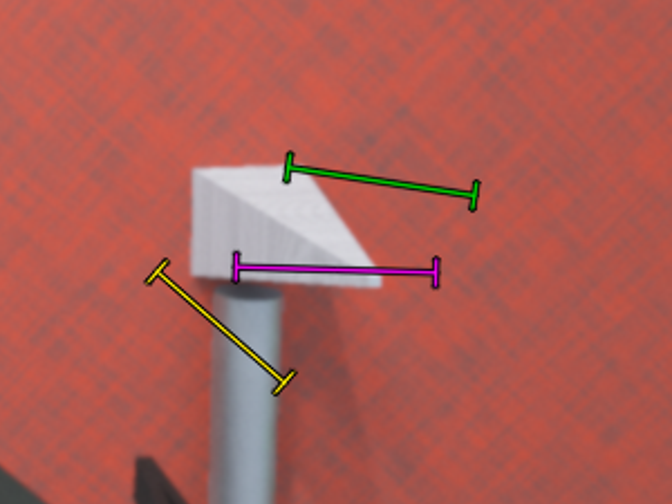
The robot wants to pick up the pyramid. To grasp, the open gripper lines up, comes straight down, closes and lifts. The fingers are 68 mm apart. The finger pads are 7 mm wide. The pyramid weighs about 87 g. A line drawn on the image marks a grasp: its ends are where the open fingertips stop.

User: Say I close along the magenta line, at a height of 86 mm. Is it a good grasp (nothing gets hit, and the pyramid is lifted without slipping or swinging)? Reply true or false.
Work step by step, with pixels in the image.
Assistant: Open fingertips: (236, 267) and (435, 272)
Way in: clear.
The fingers overlap it by 24 mm from their tips.
Width at the pads: 13 mm
Once gripped, the pads press on it about 10° from head-on.
Weight: about 87 g
Center of mass: (270, 232), 2 mm horizontally from the middle of where it's gripped
The pads can hold that.
Answer: true
